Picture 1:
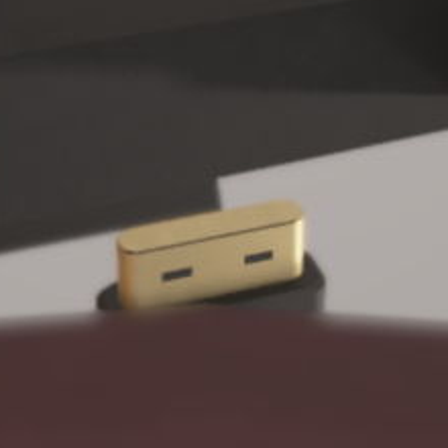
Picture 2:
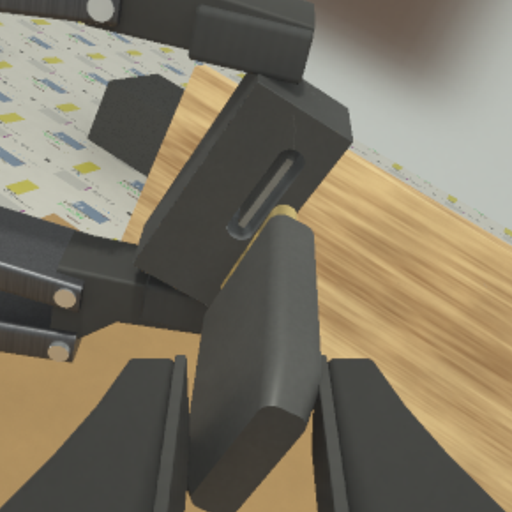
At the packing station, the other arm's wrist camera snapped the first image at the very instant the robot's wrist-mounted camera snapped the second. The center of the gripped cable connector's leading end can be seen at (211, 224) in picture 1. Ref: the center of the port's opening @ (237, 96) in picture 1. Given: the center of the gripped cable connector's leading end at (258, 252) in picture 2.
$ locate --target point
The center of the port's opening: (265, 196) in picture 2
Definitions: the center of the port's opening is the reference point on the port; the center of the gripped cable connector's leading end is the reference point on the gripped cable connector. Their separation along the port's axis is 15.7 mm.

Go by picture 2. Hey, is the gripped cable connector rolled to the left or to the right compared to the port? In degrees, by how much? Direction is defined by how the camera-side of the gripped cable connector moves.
3° left

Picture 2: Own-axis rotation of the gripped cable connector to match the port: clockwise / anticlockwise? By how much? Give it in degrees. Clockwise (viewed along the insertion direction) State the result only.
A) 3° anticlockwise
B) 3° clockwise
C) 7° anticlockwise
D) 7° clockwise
B

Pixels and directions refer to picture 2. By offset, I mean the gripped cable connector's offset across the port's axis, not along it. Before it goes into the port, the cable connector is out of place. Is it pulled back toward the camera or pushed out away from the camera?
Pushed out

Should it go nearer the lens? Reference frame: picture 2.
Yes

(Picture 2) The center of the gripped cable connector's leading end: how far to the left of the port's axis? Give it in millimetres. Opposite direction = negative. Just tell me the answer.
+0.5

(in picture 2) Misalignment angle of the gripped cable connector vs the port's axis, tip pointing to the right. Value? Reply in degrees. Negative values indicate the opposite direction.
0

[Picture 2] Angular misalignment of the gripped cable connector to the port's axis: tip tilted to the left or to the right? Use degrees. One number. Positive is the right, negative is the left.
0

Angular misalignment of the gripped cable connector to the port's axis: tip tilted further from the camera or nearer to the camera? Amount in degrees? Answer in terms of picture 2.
1° further

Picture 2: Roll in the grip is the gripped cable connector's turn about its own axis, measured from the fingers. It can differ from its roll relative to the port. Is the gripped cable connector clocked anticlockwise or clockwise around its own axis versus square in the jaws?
clockwise
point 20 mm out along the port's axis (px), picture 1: (235, 257)
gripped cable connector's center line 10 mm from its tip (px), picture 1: (212, 300)
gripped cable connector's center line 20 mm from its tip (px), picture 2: (254, 321)
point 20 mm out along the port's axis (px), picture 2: (261, 253)
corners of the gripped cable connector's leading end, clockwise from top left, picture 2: (278, 200), (301, 212), (240, 300), (217, 289)
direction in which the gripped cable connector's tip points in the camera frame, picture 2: [0.04, -0.52, 0.85]
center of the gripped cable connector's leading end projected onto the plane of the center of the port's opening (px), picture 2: (261, 208)
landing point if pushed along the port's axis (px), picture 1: (212, 96)
